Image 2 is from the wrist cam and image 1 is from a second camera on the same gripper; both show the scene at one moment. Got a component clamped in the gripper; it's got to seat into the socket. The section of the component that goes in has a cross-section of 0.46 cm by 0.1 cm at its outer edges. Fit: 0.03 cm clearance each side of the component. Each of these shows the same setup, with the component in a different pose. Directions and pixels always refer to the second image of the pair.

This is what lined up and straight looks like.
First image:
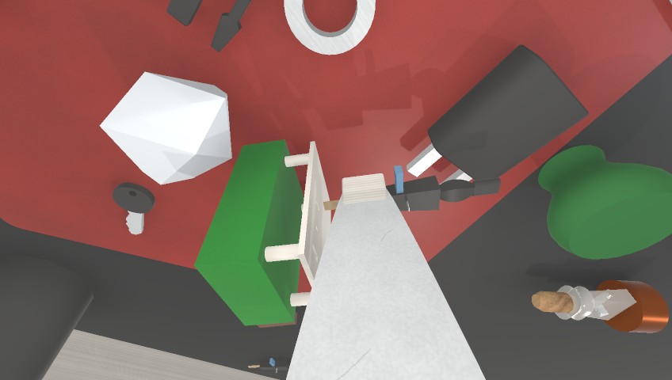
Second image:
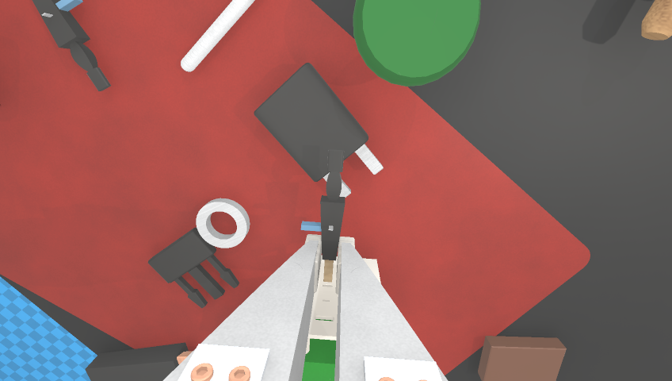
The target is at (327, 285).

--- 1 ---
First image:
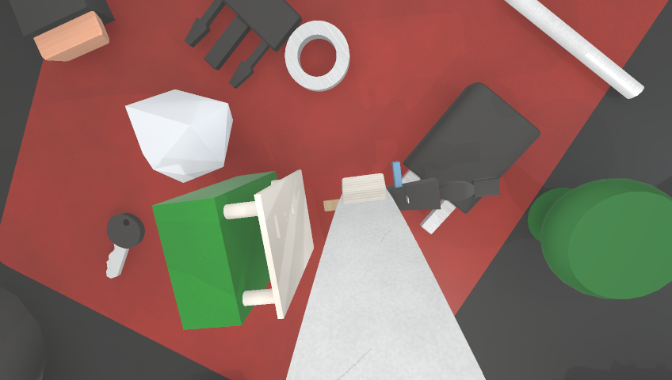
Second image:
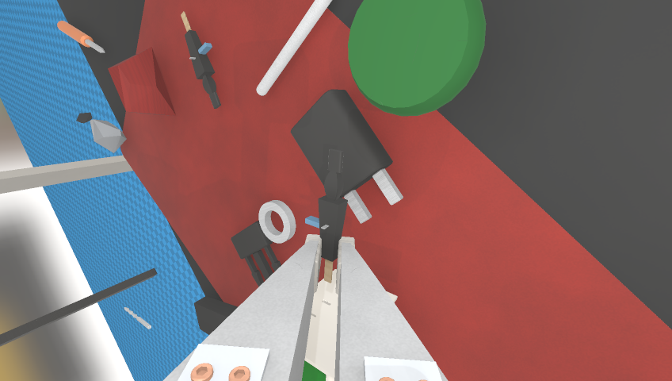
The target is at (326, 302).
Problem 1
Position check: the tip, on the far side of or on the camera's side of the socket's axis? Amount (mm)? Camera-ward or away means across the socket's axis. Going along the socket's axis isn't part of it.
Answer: 0 mm
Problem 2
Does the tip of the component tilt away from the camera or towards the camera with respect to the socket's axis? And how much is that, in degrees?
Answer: 0 degrees
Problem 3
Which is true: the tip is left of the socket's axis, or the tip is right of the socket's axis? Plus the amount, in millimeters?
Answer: 0 mm
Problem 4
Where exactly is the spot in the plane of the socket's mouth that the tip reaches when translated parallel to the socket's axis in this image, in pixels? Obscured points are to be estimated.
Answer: (326, 302)

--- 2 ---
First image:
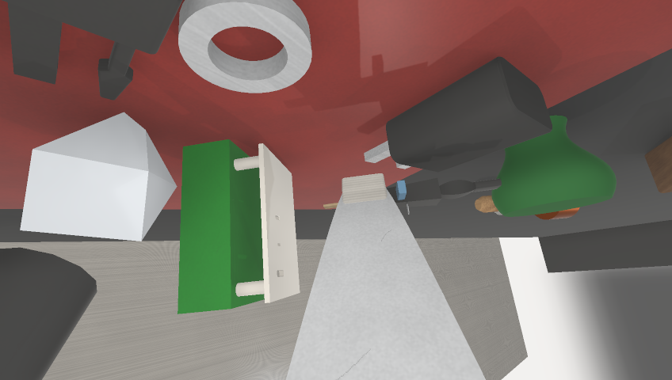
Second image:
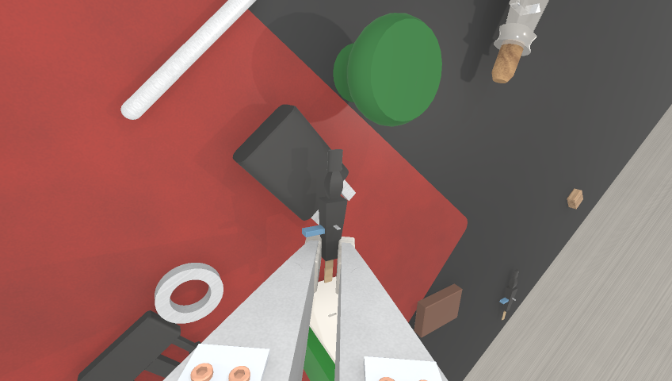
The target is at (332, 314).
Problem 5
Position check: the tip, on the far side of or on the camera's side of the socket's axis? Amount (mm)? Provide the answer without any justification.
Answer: Camera's side, 1 mm
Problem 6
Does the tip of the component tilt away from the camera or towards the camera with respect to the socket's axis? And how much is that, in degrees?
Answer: 0 degrees
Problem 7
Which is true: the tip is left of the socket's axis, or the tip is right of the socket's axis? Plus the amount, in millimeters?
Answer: Left, 3 mm
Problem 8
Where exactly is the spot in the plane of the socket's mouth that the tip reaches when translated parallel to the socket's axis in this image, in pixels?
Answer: (326, 315)

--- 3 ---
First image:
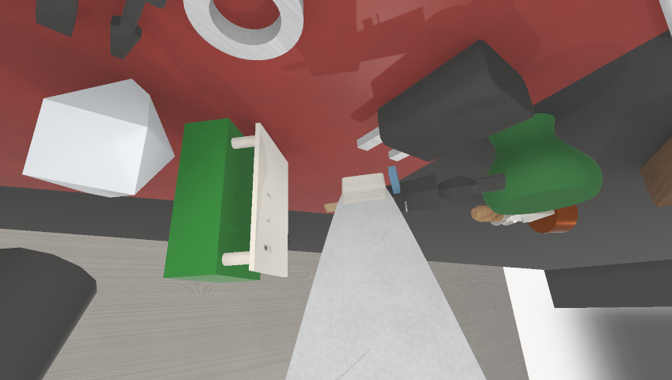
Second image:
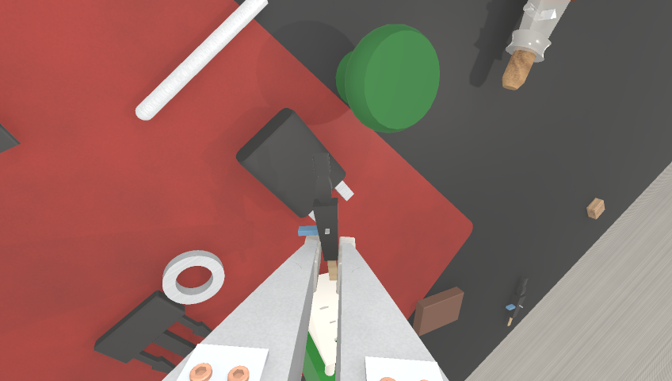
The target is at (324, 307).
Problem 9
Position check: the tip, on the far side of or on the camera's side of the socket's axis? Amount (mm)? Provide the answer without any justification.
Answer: Camera's side, 7 mm
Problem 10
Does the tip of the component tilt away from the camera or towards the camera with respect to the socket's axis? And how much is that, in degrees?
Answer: Away, 4 degrees
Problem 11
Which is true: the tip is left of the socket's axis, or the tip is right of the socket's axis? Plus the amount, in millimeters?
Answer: Right, 4 mm
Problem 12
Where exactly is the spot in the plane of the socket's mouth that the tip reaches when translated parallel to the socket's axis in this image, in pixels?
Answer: (330, 317)

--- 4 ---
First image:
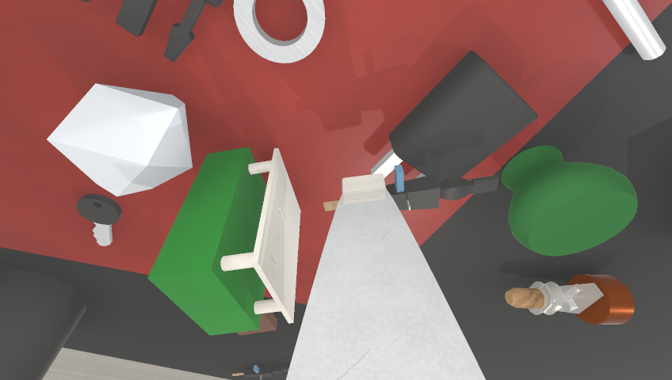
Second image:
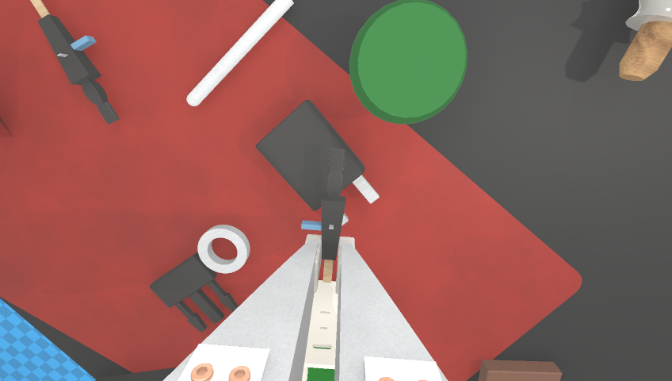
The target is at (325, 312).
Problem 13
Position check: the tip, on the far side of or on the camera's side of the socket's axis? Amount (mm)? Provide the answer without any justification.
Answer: 0 mm
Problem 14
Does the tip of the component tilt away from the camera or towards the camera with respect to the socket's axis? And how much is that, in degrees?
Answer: 0 degrees
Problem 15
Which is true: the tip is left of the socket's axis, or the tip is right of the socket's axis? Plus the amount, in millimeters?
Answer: 0 mm
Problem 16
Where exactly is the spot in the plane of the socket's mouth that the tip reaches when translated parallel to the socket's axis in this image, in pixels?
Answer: (325, 311)

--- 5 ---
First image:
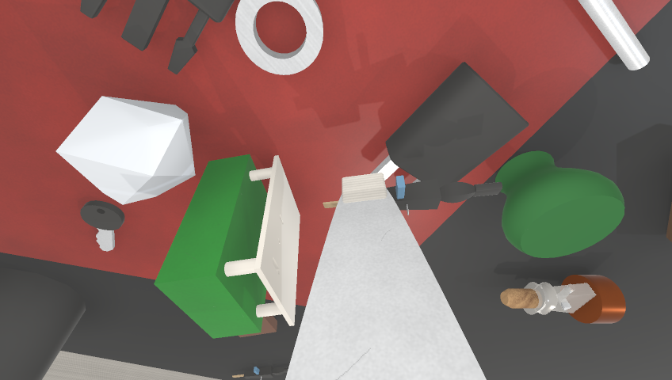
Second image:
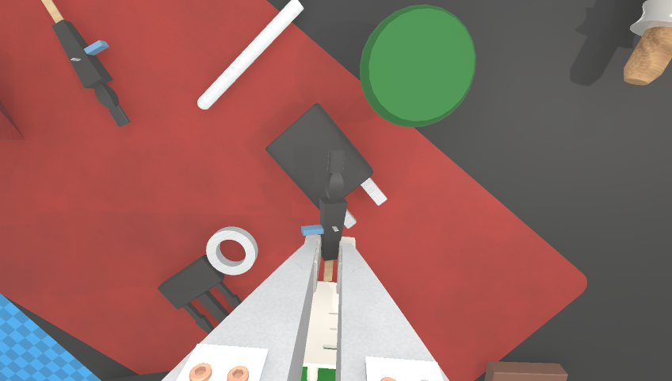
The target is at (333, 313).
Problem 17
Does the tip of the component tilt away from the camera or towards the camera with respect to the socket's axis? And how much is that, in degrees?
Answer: Away, 4 degrees
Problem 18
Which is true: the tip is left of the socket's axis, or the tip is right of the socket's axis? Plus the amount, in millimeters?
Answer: Left, 5 mm
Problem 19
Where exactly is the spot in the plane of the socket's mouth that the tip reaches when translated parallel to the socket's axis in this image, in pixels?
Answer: (325, 312)
